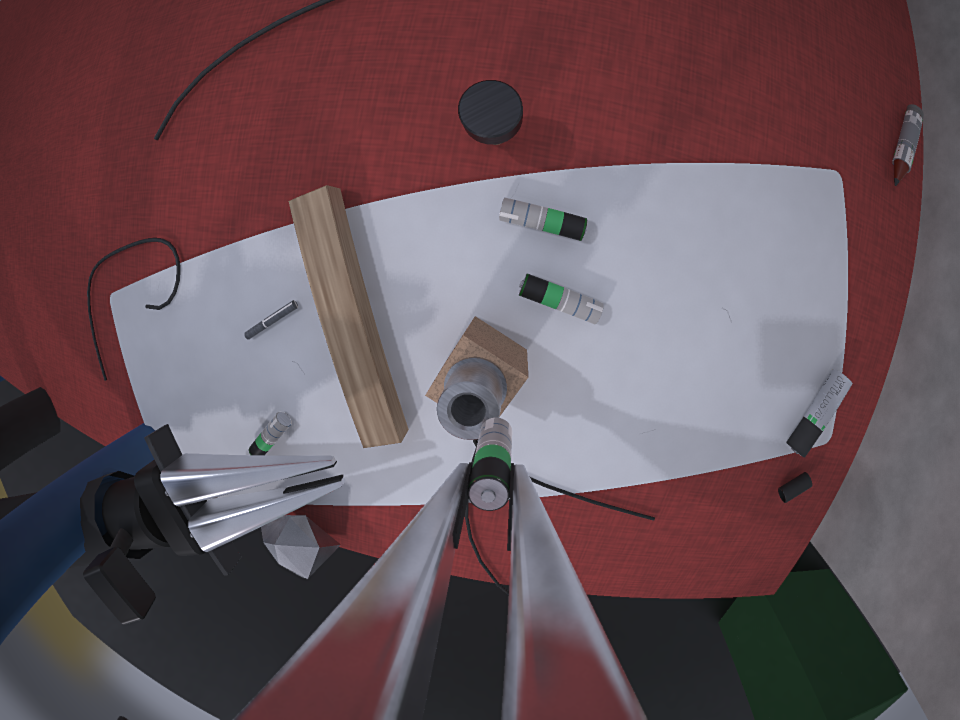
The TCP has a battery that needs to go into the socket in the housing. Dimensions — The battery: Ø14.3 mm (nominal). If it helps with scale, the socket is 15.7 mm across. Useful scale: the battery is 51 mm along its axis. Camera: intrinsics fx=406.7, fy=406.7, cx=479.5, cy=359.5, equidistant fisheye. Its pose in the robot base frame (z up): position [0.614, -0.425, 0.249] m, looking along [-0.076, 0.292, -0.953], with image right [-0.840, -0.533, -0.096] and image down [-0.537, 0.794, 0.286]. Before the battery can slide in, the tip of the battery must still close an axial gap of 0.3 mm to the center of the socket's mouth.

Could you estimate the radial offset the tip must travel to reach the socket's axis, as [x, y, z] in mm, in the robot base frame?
[15.6, -0.8, 0.0]

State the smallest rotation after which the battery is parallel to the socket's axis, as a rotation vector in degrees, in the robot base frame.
[-1, 0, 0]

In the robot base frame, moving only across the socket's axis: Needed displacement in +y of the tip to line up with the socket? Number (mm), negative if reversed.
-0.8

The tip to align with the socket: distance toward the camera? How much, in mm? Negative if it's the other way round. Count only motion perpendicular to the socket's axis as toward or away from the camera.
6.5

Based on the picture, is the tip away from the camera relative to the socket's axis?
Yes

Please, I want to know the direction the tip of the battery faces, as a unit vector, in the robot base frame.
[0.00, 0.02, -1.00]

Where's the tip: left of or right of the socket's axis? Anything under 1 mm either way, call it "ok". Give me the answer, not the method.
Right
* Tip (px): [496, 431]
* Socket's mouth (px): [467, 412]
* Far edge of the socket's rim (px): [464, 427]
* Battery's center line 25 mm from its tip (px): [493, 459]
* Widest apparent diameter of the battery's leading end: 32 px
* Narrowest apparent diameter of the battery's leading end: 28 px
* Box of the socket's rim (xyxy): [450, 395, 485, 427]
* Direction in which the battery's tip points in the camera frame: [0.09, -0.27, 0.96]
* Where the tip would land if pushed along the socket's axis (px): [496, 431]
